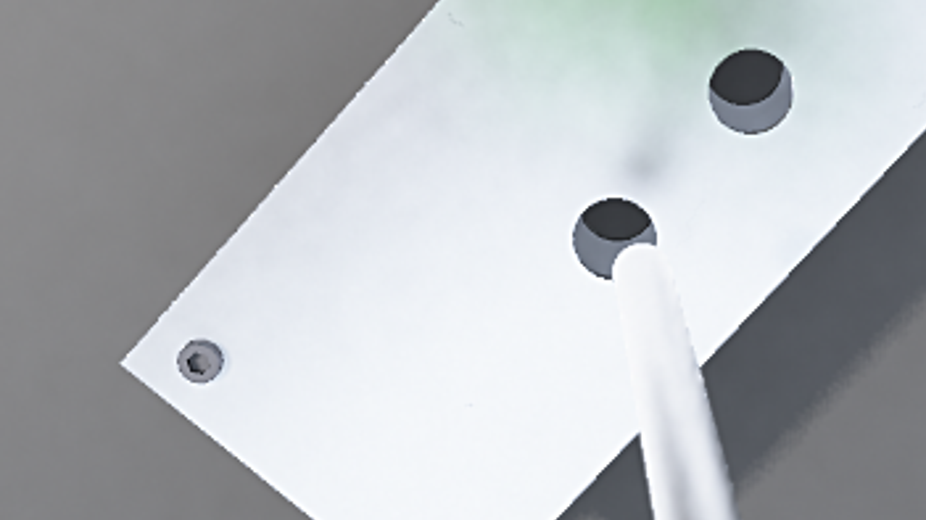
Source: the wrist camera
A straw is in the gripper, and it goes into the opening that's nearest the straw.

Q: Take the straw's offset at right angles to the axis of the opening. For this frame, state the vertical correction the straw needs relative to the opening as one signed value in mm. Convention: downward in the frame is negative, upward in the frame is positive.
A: -1.9 mm
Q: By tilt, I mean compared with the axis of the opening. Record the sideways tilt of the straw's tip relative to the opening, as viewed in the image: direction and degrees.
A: Left, 4°
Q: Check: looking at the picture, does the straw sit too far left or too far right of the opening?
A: Too far right
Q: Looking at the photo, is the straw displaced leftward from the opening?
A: No
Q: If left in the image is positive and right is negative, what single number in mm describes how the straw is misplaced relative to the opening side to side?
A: -2.8 mm
